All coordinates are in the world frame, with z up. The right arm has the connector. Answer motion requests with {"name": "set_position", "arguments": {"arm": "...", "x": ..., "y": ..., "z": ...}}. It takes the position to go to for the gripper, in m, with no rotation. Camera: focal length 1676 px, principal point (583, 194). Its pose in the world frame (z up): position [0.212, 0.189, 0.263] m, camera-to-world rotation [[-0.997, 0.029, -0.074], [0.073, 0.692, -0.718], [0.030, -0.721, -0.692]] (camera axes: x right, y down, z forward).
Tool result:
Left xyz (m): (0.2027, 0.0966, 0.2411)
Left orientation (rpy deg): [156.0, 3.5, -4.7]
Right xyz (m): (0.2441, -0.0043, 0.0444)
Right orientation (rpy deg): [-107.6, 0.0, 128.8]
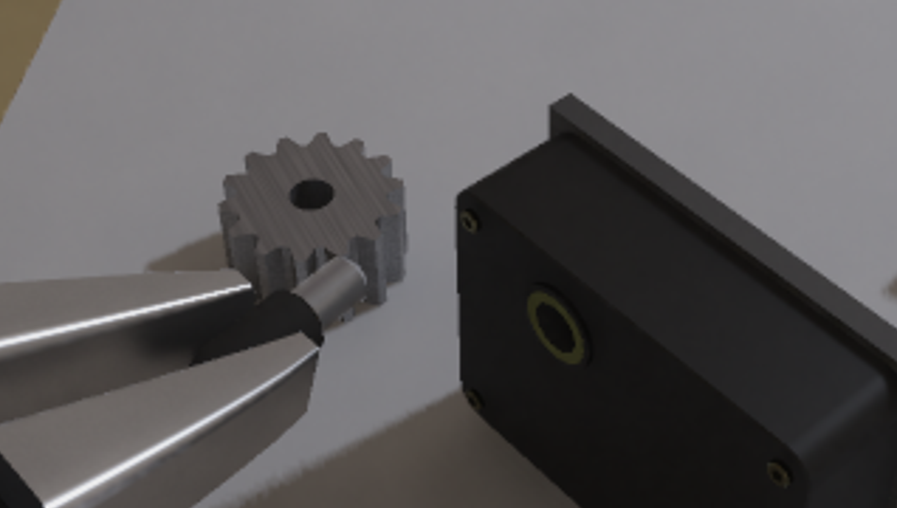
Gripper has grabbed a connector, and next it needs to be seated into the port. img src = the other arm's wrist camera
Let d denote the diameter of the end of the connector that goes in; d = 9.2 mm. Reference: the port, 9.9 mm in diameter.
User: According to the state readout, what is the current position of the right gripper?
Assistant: (0.2441, -0.0043, 0.0444)
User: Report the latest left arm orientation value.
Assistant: [156.0, 3.5, -4.7]
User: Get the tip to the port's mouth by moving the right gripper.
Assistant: {"name": "set_position", "arguments": {"arm": "right", "x": 0.2094, "y": 0.0160, "z": 0.0510}}
